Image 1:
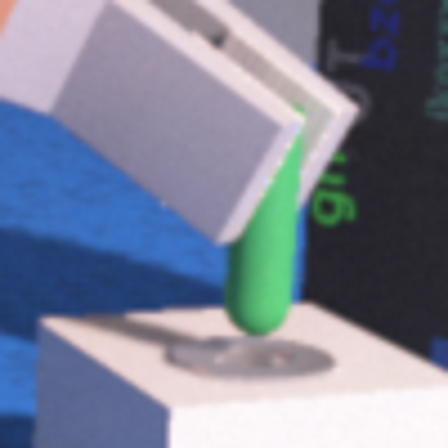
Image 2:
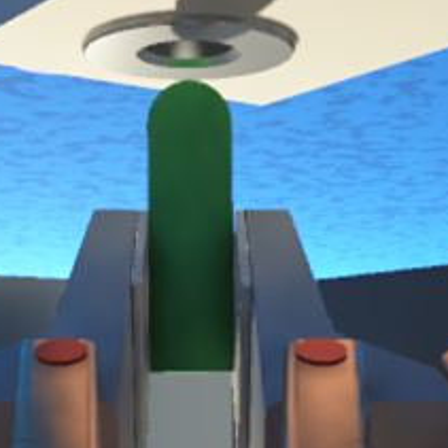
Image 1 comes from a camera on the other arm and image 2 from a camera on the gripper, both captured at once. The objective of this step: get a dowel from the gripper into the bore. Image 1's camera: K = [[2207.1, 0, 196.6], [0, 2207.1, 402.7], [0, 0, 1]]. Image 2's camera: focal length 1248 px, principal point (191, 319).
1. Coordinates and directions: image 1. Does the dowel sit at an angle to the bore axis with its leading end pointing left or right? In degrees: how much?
left, 1 deg
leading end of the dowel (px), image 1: (255, 335)
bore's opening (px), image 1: (253, 355)
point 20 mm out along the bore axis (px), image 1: (260, 229)
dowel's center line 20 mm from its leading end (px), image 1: (263, 208)
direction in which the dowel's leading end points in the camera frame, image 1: [-0.06, 0.96, 0.27]
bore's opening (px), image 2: (188, 54)
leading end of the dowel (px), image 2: (188, 81)
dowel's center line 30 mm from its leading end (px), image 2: (191, 326)
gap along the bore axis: 3.3 mm
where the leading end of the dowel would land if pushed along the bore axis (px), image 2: (188, 55)
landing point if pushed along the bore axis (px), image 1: (253, 356)
